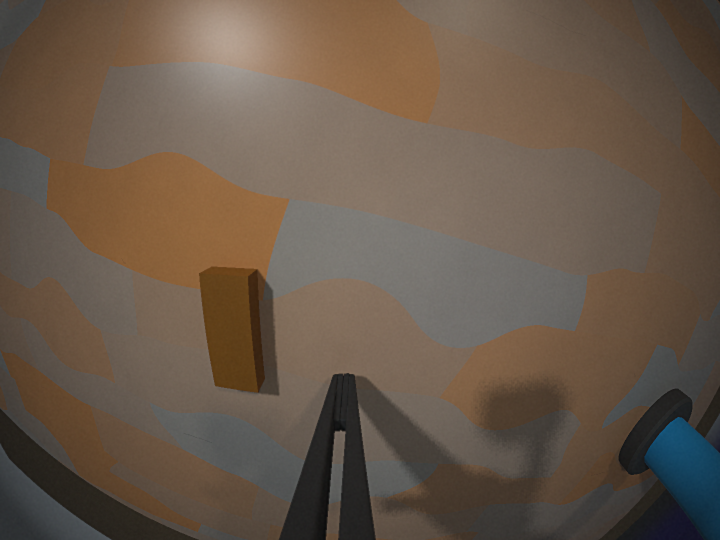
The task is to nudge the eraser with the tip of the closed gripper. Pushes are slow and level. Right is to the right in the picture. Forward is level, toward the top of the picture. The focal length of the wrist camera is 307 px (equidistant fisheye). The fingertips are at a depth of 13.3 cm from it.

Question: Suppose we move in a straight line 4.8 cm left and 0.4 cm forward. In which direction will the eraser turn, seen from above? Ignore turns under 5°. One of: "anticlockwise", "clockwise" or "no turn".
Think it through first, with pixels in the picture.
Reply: The push goes from [344, 378] to [242, 366].
In the picture, it goes mostly left.
The center of mass is at [233, 331].
The push's line passes below the center of mass.
Pushing left, below the center of mass, turns it clockwise.
Answer: clockwise

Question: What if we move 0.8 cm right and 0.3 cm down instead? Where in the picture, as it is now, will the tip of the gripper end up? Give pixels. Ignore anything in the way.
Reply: [361, 374]

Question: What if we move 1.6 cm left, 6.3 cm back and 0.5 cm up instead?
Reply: [317, 471]
